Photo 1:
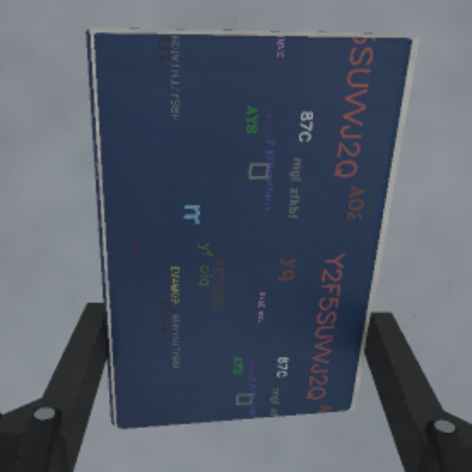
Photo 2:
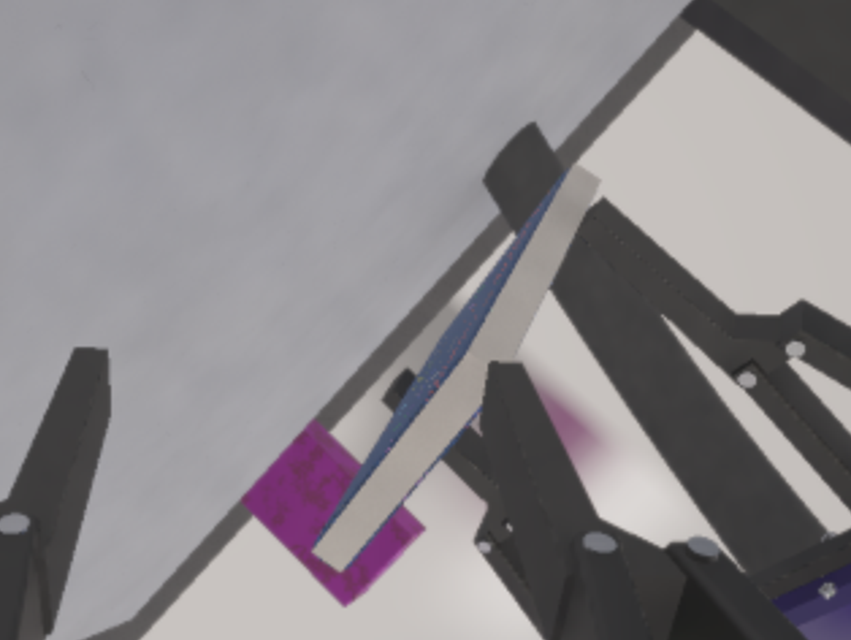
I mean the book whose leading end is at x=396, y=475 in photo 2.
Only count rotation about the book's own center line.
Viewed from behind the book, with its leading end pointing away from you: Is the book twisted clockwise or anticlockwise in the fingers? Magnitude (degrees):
10° clockwise
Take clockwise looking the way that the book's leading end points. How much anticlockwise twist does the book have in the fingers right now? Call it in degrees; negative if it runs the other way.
-10
